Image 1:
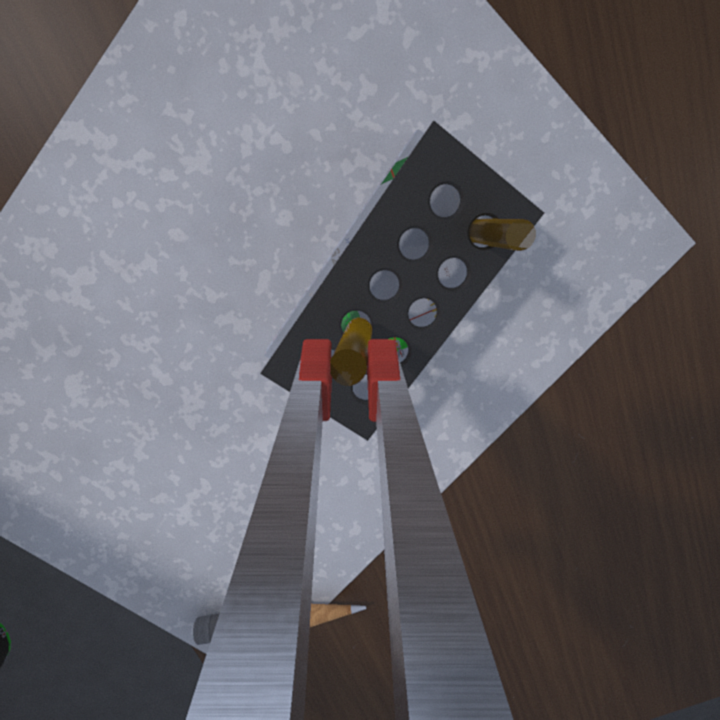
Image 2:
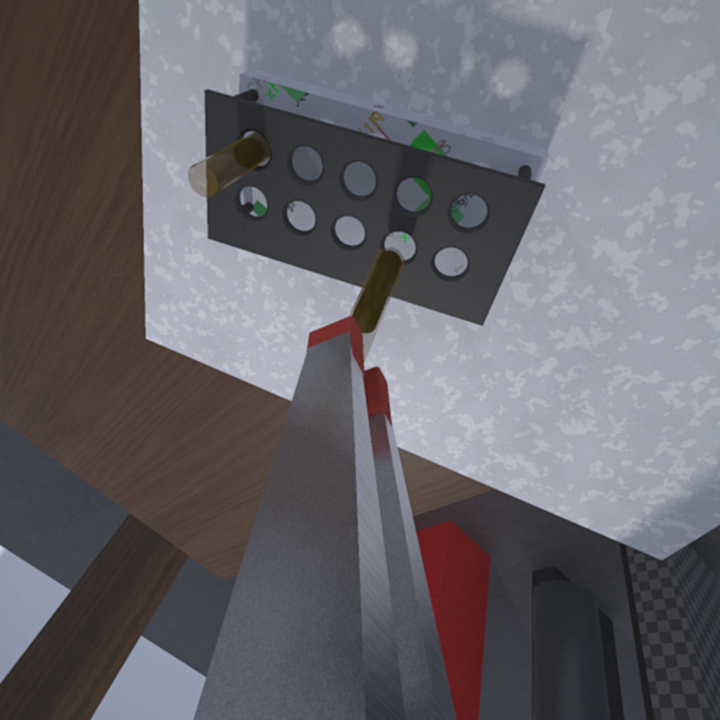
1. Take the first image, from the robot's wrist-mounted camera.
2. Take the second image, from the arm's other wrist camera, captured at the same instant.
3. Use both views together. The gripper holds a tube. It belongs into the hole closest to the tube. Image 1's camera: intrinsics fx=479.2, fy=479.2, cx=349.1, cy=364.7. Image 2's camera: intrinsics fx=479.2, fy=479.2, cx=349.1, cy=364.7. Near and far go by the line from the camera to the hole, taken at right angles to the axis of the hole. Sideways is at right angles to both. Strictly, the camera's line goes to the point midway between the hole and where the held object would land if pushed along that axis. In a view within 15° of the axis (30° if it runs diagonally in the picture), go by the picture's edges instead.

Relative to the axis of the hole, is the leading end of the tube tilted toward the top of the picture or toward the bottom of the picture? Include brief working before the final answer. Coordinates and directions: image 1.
Leading end at (359, 329)
50 mm back along its center line: (352, 353)
If it were straight, that would be at (371, 364)
The difference has a component of 10.9 px toward the top of the picture
At about 2.93 px/mm, that's 10.9 / 2.93 = 3.7 mm
Its tail end leans asin(3.7 / 50) = 4° that way, so its leading end points toward the bottom of the picture
Answer: down
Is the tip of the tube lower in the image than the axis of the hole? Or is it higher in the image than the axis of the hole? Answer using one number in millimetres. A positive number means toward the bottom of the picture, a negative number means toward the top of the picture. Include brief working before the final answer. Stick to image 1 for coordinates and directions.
Leading end at (359, 329), hole at (356, 325)
Gap along the axis ≈ 10.4 mm
Pushed straight in, it lands at (357, 324)
Its miss has a component of 1.2 px toward the top of the picture
Scale that way ≈ 2.18 px/mm
Offset = 1.2 / 2.18 = 0.6 mm
Answer: -0.6
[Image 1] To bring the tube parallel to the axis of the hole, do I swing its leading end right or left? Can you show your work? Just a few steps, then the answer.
Leading end at (359, 329)
50 mm back along its center line: (352, 353)
If it were straight, that would be at (371, 364)
The difference has a component of 18.8 px left
At about 3.05 px/mm, that's 18.8 / 3.05 = 6.2 mm
Its tail end leans asin(6.2 / 50) = 7° that way, so its leading end points right
Answer: left
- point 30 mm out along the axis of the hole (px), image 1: (361, 342)
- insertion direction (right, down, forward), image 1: [-0.06, -0.30, 0.95]
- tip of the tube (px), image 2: (391, 258)
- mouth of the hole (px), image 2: (398, 248)
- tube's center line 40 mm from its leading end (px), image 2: (362, 324)
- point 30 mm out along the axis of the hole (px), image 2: (381, 283)
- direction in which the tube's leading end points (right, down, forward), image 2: [0.30, -0.70, 0.65]
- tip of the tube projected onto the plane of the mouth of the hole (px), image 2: (396, 247)
